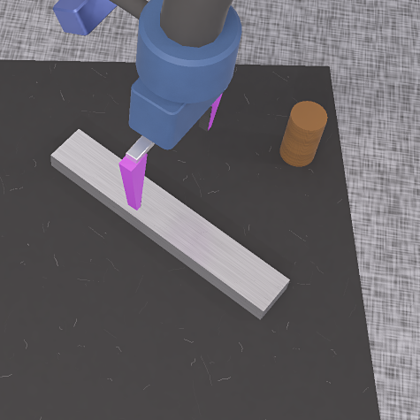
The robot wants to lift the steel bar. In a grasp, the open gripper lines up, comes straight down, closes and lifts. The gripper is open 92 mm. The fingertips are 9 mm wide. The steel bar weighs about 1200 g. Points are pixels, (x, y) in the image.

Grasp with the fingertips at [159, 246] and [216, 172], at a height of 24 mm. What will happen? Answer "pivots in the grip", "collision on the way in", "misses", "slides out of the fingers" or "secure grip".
misses
